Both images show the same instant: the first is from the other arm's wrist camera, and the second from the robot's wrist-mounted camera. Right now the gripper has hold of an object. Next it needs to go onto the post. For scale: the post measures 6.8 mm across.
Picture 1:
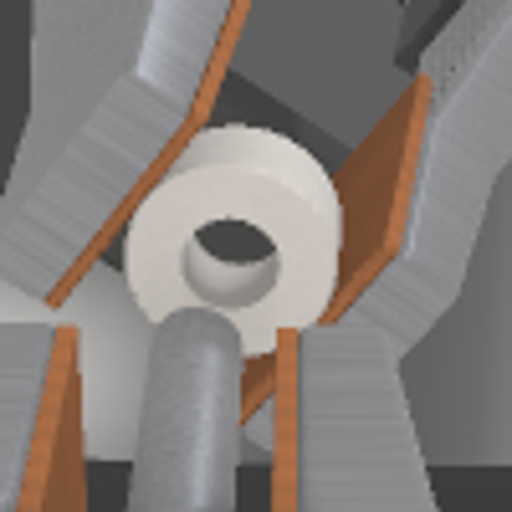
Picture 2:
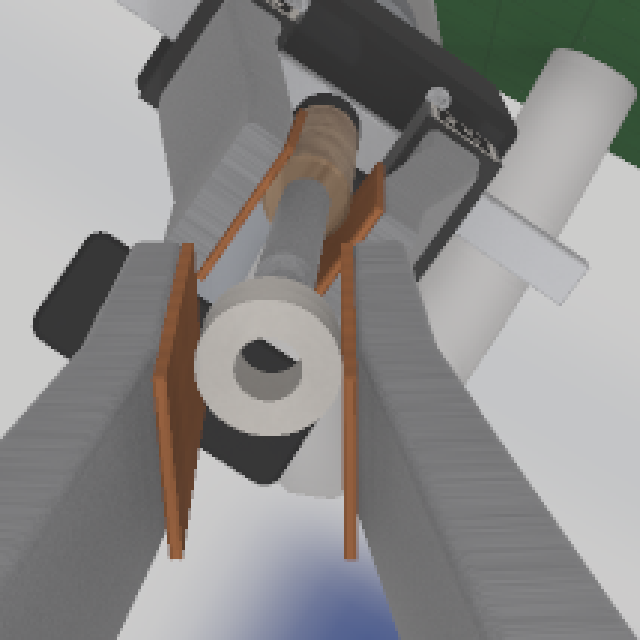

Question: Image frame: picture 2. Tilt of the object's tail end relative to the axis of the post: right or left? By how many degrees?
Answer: 3° right
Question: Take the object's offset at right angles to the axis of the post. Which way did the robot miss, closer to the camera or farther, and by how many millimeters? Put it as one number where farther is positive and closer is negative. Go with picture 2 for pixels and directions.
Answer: +6.5 mm
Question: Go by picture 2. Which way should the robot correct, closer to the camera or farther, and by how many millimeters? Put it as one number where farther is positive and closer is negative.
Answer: -6.5 mm
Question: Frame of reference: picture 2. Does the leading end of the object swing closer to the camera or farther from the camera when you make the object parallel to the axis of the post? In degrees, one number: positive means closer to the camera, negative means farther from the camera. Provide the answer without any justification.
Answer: -1
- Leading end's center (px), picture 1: [230, 264]
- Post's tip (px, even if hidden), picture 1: [197, 340]
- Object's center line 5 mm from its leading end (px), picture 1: [235, 236]
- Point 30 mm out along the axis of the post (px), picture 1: [213, 181]
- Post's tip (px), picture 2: [283, 286]
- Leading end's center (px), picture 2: [271, 342]
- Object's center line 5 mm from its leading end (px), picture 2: [269, 359]
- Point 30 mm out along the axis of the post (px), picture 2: [256, 391]
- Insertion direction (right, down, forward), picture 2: [0.03, -0.17, 0.98]
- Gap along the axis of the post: 0.5 mm
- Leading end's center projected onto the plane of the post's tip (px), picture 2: [272, 340]
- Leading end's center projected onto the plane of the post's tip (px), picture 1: [230, 267]
